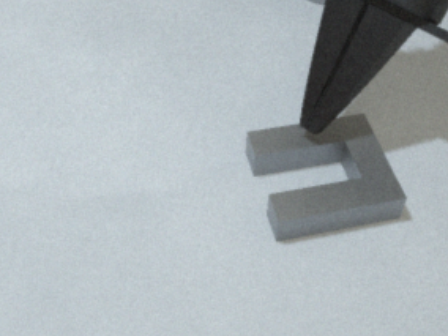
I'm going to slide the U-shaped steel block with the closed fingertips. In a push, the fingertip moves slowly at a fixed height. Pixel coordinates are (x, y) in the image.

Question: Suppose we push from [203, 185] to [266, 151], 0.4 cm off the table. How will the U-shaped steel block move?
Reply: It slides, and turns clockwise by about 30° (seen from above).

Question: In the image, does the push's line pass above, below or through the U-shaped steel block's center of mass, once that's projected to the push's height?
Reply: Above it

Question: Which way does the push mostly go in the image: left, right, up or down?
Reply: right
